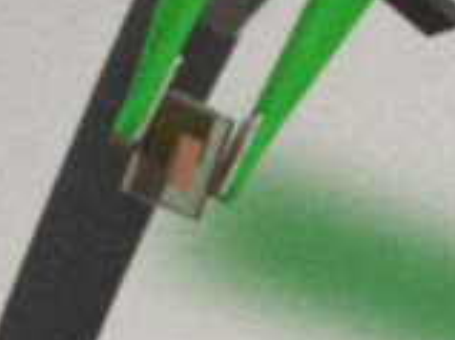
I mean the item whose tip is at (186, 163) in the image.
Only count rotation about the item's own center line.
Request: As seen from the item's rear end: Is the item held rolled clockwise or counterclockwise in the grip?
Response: clockwise

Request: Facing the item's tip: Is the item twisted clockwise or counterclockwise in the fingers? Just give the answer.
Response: counterclockwise

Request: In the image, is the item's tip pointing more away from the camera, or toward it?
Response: toward

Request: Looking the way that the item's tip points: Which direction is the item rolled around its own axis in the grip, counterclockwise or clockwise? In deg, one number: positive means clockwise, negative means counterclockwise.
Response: 11
